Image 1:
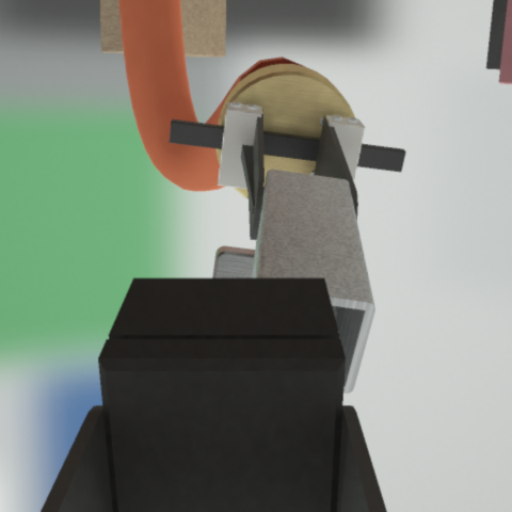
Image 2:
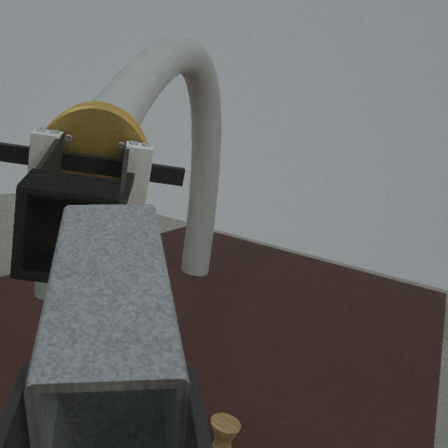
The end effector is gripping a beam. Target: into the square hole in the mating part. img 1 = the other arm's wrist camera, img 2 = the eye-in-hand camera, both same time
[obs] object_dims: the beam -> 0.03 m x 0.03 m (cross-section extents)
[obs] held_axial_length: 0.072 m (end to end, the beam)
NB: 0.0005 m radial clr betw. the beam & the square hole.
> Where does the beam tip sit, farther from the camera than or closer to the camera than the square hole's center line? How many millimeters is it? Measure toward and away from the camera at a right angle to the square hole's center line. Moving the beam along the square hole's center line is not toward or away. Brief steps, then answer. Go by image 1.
Leading end at (305, 343), square hole at (230, 359)
Gap along the axis ≈ 20.8 mm
Pushed straight in, it lands at (313, 397)
Its miss has a component of 42.1 px farther from the camera
Scale that way ≈ 3.94 px/mm
Offset = 42.1 / 3.94 = 10.7 mm
Final answer: Farther, 10.7 mm
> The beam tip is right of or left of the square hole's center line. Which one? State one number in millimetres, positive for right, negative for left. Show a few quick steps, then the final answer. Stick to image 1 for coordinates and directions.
Leading end at (305, 343), square hole at (230, 359)
Gap along the axis ≈ 20.8 mm
Pushed straight in, it lands at (313, 397)
Its miss has a component of 81.5 px right
Scale that way ≈ 4.64 px/mm
Offset = 81.5 / 4.64 = 17.6 mm
Final answer: 17.6
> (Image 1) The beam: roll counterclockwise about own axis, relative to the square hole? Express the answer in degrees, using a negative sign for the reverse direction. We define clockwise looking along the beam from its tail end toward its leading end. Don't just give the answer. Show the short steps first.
Across its leading end, its midline runs from (246, 334) to (364, 351)
Matched to the square hole, that would run from (246, 340) to (365, 345)
So it's rolled about 8° counterclockwise
Final answer: 8
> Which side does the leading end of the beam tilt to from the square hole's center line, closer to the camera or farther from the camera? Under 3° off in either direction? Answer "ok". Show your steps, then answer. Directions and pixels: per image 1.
Leading end at (305, 343)
50 mm back along its center line: (302, 241)
If it were straight, that would be at (292, 258)
The difference has a component of 17.5 px closer to the camera
At about 2.74 px/mm, that's 17.5 / 2.74 = 6.4 mm
Its tail end leans asin(6.4 / 50) = 7° that way, so its leading end points farther from the camera
Final answer: Farther
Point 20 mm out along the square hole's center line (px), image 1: (233, 310)
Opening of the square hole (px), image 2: (63, 240)
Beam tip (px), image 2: (110, 244)
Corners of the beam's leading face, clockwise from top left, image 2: (63, 205), (155, 204), (153, 280), (67, 282)
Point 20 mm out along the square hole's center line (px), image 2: (54, 262)
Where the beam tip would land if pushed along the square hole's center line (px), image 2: (113, 222)
